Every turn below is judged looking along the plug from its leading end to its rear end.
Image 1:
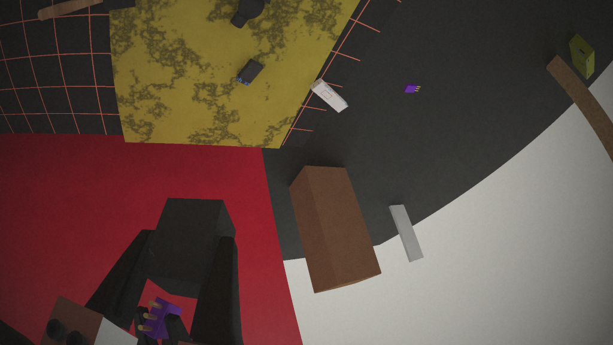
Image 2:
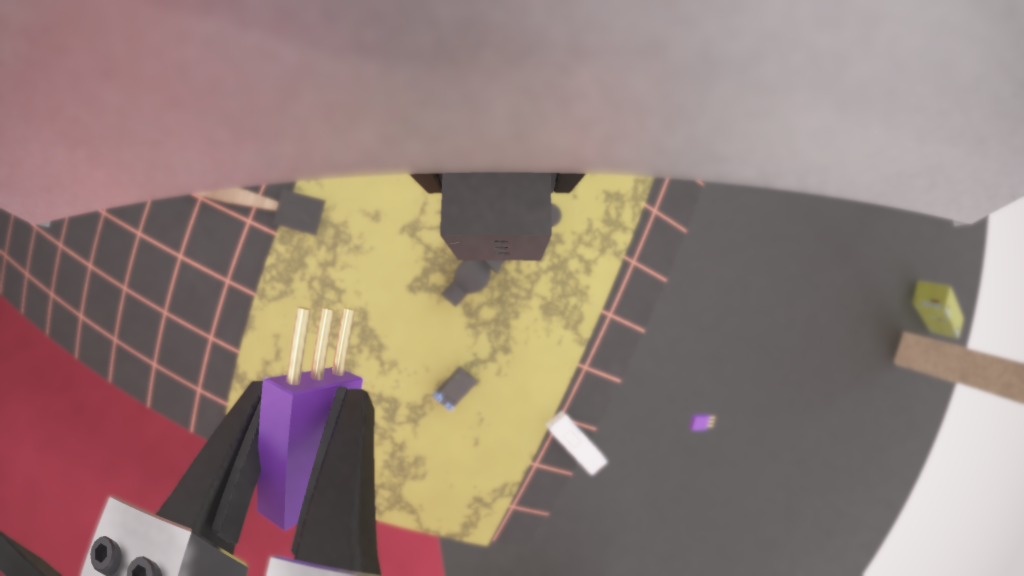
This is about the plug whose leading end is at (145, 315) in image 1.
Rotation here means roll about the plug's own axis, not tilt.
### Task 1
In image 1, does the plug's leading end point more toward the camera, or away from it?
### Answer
toward

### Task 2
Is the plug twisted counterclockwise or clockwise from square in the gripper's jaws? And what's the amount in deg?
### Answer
16 degrees clockwise
